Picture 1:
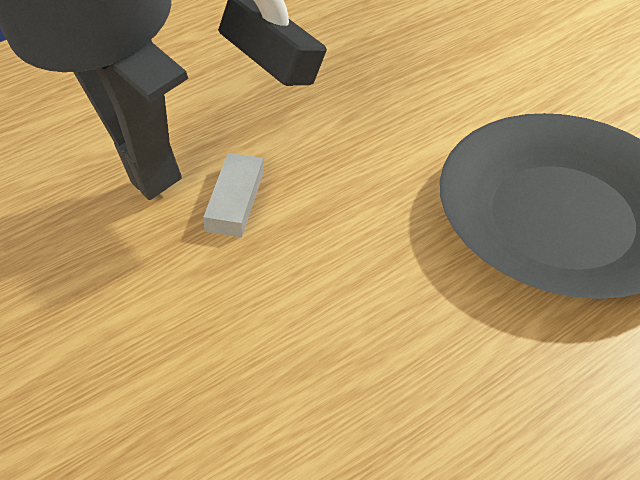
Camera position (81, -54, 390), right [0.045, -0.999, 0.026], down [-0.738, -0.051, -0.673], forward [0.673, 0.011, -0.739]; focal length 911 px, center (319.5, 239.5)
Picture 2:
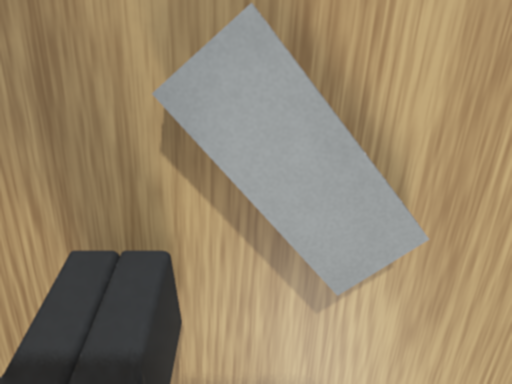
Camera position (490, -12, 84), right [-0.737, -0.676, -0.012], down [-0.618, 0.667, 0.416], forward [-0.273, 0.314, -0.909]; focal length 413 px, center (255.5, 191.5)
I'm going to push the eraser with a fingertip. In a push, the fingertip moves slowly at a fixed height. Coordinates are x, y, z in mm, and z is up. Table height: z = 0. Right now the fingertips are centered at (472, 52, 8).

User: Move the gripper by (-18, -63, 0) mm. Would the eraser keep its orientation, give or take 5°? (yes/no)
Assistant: no
